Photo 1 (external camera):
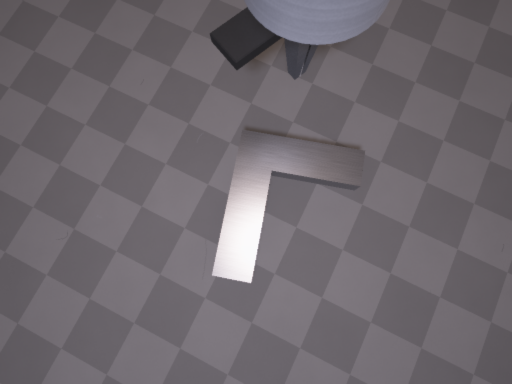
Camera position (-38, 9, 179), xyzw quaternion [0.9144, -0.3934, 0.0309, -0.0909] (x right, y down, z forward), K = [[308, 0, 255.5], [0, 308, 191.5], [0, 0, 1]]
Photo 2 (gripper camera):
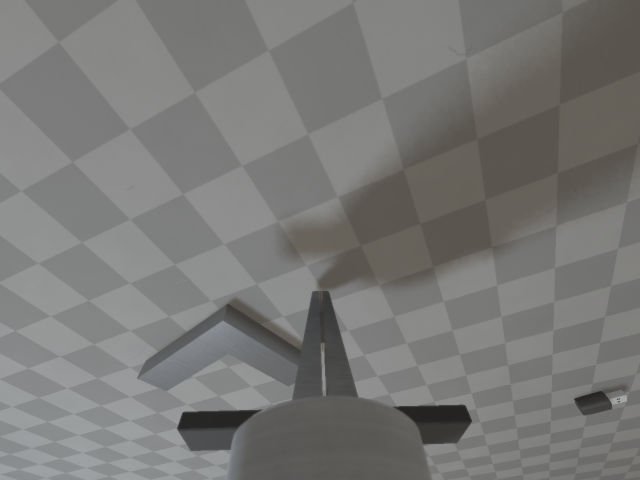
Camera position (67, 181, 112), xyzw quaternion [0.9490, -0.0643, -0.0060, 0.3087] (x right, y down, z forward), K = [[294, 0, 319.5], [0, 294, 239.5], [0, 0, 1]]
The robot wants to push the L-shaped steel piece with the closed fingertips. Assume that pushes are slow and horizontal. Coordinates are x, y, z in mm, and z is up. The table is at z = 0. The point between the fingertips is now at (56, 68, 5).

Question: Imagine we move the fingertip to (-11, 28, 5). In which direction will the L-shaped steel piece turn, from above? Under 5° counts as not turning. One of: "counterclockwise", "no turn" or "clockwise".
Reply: no turn
